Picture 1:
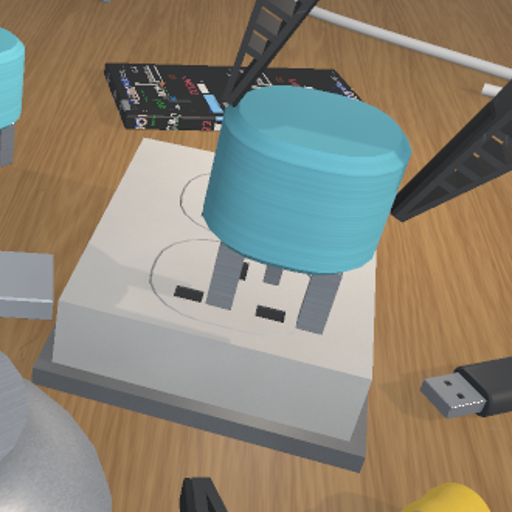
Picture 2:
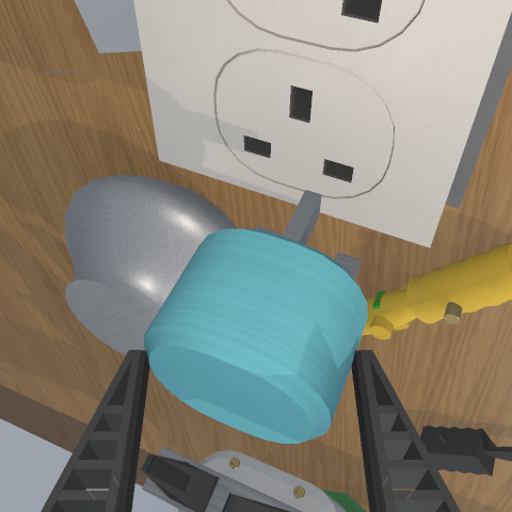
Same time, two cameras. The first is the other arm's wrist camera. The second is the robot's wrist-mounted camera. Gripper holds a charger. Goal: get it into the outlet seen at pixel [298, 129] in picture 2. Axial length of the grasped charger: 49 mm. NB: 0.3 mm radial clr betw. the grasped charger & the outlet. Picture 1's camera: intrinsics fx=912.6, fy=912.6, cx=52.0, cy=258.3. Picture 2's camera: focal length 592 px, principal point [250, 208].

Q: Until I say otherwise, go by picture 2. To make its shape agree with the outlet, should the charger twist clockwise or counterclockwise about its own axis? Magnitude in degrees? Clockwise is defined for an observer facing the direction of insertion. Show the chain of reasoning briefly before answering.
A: Across its leading end, its midline runs from [258, 205] to [366, 240]
Matched to the outlet, that would run from [258, 206] to [366, 239]
So it's rolled about 1° clockwise
=> 1° counterclockwise

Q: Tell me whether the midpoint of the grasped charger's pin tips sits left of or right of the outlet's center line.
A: Right

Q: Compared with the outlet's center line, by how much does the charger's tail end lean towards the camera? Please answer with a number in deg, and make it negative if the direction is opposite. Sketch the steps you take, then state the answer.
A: If it were straight, the charger would be seen about 50° from end-on
It's seen about 51° from end-on
Its tail end leans 51 - 50 = 1° farther from the camera, so its leading end points closer to the camera
=> -1

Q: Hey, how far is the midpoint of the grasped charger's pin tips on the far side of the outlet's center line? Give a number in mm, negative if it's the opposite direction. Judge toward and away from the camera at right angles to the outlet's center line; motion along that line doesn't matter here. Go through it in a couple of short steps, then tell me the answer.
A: Picture 2: leading end at [310, 222], outlet at [298, 129]
Picture 1: leading end at [268, 293], outlet at [234, 284]
Let g be the gap along the axis, d the offset away from picture 2's camera, and s the offset to the right in picture 2
s ≈ 13.8 mm
In picture 2 it looks 17.7 mm out along the axis: 0.68 g + 0.73 d - 0.05 s = 17.7
In picture 1 it looks -0.2 mm out along the axis: 0.83 g - 0.54 d - 0.17 s = -0.2
Solving: g = 11.8 mm, d = 14.2 mm
=> 14.2

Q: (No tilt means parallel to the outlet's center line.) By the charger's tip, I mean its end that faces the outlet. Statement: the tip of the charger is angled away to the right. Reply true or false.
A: false

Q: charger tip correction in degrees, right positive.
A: 2
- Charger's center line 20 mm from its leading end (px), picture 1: [287, 227]
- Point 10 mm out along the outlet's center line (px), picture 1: [241, 254]
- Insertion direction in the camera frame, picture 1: [-0.08, 0.82, 0.57]
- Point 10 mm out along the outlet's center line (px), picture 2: [283, 154]
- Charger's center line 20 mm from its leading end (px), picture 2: [281, 284]
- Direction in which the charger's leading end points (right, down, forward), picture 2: [0.40, -0.69, 0.60]
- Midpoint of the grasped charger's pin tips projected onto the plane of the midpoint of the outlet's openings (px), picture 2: [326, 191]
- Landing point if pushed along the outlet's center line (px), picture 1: [258, 329]
